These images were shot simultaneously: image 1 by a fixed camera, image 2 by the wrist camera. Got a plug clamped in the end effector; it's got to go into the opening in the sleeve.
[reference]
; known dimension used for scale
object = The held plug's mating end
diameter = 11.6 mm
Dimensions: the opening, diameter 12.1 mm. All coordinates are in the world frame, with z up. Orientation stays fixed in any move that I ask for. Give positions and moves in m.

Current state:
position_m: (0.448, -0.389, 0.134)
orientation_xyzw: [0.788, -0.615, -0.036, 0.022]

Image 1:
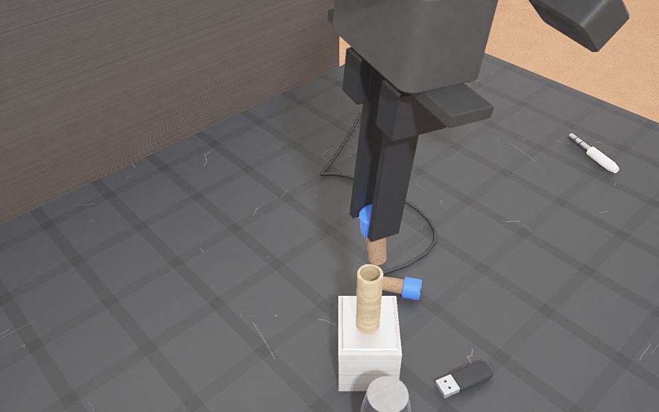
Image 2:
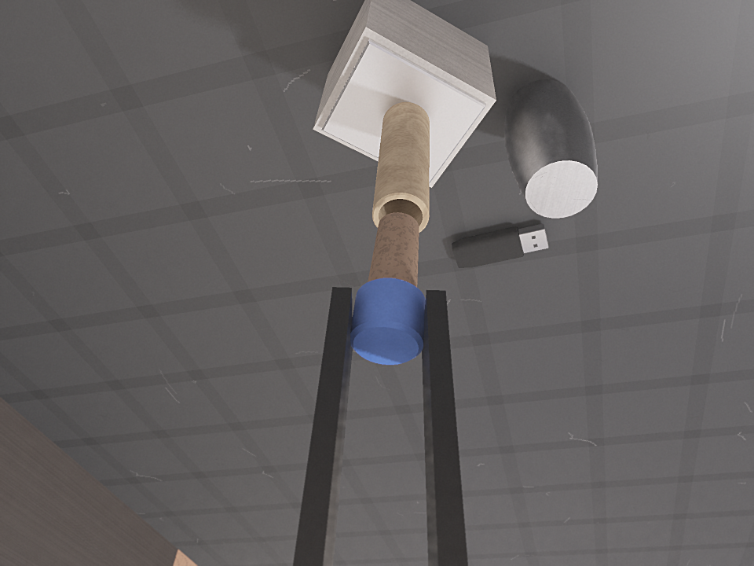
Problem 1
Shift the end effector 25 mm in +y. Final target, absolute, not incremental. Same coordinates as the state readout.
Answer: (0.448, -0.364, 0.134)

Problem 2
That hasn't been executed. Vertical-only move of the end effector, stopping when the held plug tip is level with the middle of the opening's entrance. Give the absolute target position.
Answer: (0.448, -0.389, 0.124)
